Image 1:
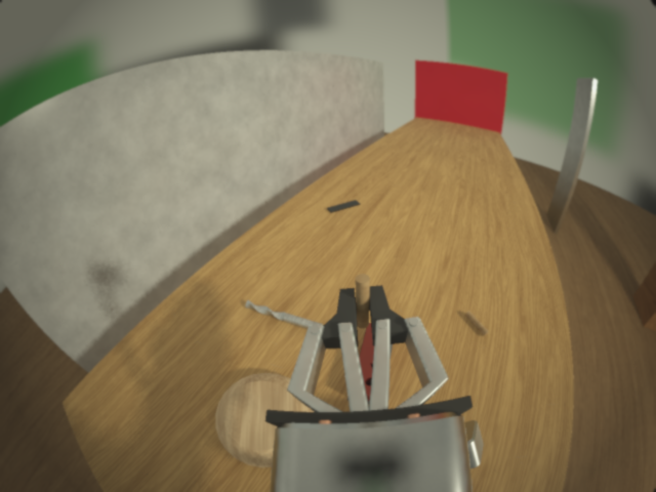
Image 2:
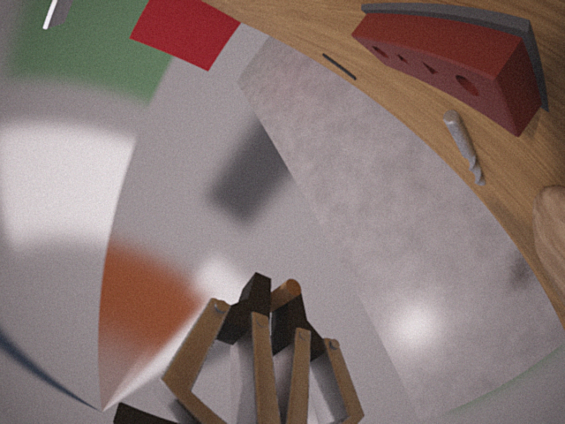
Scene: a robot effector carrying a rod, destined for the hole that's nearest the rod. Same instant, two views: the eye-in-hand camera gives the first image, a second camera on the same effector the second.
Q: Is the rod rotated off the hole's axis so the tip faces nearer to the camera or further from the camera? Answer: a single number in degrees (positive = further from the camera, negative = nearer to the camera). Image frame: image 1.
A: -5
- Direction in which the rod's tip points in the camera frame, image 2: [0.56, -0.61, -0.56]
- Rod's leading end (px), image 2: (293, 287)
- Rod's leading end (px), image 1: (362, 323)
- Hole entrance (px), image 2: (467, 85)
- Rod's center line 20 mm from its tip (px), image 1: (362, 299)
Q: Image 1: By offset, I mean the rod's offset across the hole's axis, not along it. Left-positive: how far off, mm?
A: 3 mm
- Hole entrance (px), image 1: (369, 381)
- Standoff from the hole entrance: 90 mm
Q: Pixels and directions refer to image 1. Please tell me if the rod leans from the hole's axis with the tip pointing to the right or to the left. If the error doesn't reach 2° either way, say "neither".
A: Left
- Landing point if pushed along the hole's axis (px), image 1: (366, 381)
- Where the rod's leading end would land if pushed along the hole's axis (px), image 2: (473, 93)
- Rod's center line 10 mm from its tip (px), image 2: (279, 296)
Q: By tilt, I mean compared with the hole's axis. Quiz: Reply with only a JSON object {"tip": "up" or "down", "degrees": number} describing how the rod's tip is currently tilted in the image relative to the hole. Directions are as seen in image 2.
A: {"tip": "down", "degrees": 5}
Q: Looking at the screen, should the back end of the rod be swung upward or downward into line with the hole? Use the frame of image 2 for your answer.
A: downward
